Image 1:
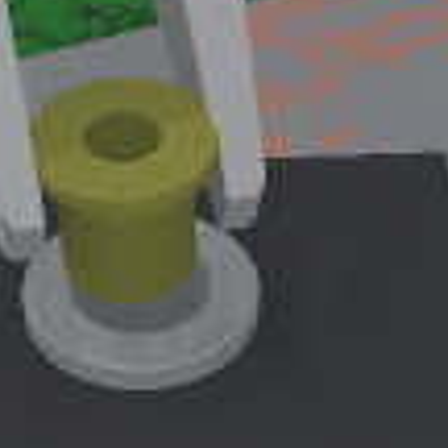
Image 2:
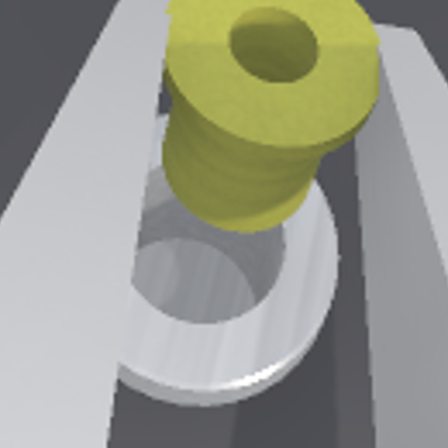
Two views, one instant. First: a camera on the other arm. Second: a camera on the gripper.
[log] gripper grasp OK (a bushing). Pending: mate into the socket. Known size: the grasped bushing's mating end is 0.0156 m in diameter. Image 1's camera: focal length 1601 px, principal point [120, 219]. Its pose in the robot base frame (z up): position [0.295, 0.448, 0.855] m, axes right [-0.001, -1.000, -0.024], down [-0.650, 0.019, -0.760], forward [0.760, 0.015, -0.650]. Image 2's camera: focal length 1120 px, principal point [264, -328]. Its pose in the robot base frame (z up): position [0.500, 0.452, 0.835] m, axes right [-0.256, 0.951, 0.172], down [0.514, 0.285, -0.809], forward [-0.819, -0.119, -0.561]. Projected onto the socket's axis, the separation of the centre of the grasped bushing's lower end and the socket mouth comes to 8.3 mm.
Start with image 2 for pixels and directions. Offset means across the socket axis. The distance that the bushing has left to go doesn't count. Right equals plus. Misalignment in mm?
1.4 mm
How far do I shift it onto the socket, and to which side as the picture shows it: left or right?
1.4 mm to the left
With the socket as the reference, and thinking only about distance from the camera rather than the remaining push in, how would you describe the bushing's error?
Further from the camera than the target
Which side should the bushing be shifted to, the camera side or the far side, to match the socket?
The camera side, 4.2 mm.
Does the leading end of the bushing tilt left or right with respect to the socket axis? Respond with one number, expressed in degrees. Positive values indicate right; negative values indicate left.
-1
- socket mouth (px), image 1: [140, 283]
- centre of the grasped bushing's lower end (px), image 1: [129, 256]
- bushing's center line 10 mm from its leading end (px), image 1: [125, 191]
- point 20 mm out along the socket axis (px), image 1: [137, 154]
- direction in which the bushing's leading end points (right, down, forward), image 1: [0.04, 0.74, 0.67]
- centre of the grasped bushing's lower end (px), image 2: [238, 157]
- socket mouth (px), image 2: [202, 235]
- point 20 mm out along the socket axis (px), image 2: [232, 121]
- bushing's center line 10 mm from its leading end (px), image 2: [257, 96]
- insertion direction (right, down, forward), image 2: [-0.17, 0.81, 0.56]
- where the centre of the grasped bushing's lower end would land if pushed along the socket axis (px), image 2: [225, 202]
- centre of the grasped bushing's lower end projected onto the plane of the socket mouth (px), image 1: [130, 307]
